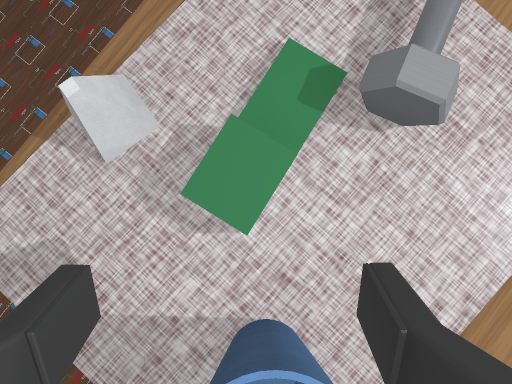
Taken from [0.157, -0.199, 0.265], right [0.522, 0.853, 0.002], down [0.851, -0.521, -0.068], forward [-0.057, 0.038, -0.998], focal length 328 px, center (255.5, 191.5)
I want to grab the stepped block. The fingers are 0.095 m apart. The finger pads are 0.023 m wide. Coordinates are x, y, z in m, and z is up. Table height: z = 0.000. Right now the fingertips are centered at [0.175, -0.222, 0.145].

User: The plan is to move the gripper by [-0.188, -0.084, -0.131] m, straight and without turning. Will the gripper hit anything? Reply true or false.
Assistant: true

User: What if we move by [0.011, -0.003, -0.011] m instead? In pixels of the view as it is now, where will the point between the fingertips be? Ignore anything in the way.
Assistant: [238, 313]

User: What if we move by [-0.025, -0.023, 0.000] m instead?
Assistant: [139, 263]

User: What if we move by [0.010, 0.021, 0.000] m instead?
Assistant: [292, 283]

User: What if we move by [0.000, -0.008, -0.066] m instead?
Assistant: [225, 270]

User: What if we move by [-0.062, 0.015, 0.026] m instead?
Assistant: [155, 103]

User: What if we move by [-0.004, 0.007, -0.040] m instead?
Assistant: [243, 255]
